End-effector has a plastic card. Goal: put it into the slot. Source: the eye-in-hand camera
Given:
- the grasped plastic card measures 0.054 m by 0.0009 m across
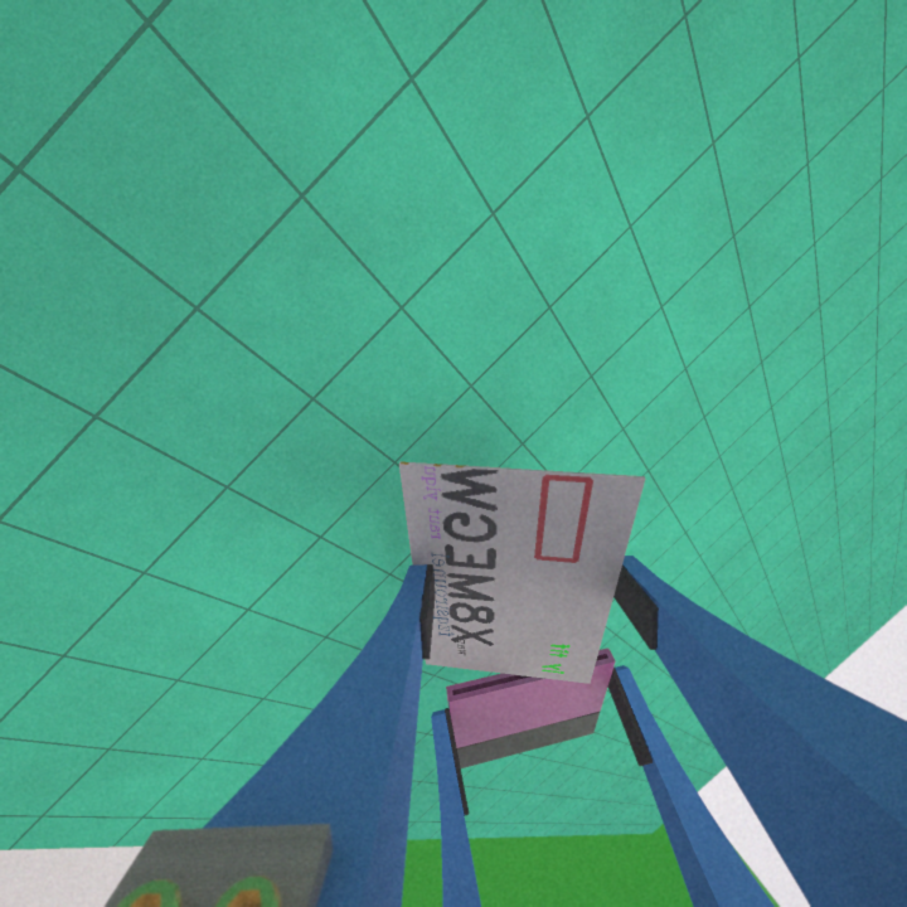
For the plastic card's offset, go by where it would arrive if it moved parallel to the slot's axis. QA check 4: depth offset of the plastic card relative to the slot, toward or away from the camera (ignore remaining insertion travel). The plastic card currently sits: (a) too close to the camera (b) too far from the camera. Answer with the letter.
a

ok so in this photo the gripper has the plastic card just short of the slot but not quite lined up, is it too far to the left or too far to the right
too far to the left

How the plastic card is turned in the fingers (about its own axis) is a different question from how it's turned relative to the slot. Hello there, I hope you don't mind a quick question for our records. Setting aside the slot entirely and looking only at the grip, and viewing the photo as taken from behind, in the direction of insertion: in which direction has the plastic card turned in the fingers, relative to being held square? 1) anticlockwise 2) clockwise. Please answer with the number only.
2

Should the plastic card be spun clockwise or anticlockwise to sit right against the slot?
anticlockwise
